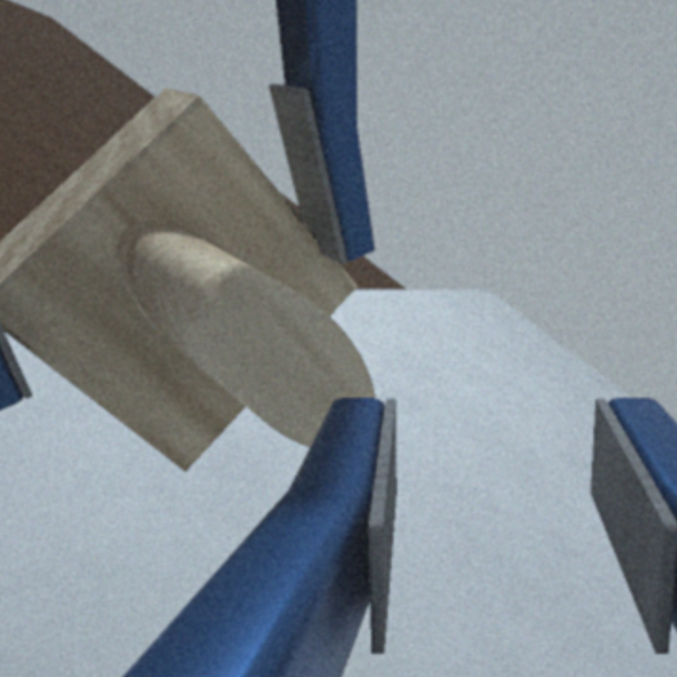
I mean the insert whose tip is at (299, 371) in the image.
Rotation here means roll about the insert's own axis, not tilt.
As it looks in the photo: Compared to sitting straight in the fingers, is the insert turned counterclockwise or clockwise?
Counterclockwise
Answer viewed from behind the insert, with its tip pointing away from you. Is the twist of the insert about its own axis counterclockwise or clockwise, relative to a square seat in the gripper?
Clockwise
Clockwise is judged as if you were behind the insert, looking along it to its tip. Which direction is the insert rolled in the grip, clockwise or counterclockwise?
Clockwise
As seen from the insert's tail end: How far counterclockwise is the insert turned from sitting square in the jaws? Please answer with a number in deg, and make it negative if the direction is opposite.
-25.3
